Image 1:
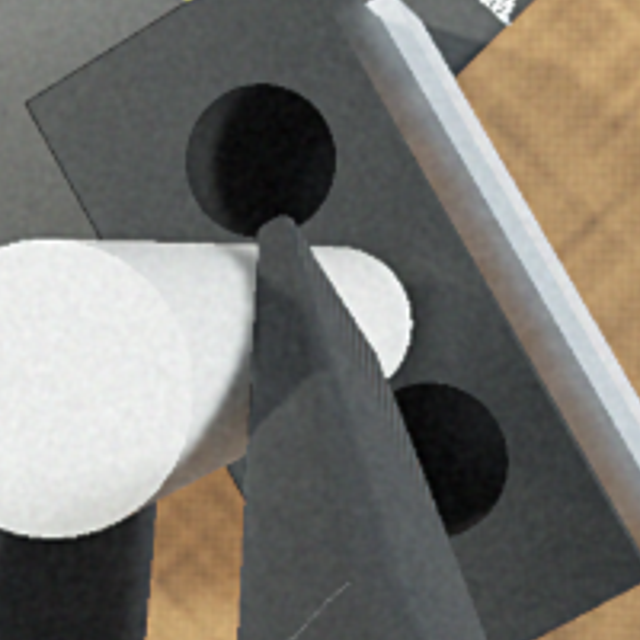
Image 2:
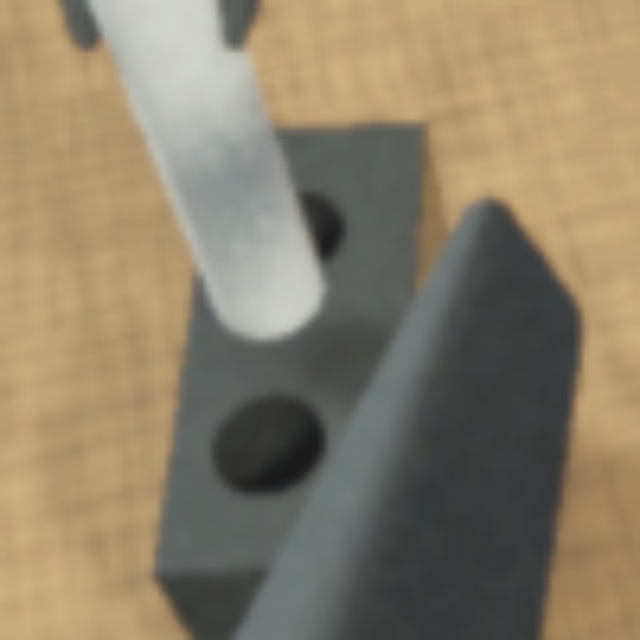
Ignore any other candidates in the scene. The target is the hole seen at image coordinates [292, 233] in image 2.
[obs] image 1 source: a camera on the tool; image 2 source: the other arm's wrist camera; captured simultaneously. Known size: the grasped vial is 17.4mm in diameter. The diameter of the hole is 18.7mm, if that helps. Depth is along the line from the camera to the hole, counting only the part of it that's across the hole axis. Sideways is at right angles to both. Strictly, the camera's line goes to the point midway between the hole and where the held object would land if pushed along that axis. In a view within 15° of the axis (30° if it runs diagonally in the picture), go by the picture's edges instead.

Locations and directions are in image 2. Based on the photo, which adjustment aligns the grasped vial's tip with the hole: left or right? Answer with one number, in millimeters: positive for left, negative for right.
-7

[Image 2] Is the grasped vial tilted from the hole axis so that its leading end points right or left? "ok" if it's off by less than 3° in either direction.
ok

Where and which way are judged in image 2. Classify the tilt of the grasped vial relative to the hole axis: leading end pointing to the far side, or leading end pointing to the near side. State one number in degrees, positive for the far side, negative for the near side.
-1

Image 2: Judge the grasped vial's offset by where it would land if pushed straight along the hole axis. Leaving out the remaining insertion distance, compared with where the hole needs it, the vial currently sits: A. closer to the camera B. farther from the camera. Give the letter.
A

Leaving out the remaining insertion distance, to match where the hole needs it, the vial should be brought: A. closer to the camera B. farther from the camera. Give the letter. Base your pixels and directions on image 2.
B
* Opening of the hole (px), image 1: (429, 460)
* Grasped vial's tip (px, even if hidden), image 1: (336, 322)
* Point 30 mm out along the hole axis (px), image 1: (392, 488)
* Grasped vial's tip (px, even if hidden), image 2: (270, 296)
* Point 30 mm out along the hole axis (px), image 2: (259, 133)
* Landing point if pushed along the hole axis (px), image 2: (281, 327)
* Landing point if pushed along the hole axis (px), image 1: (351, 320)
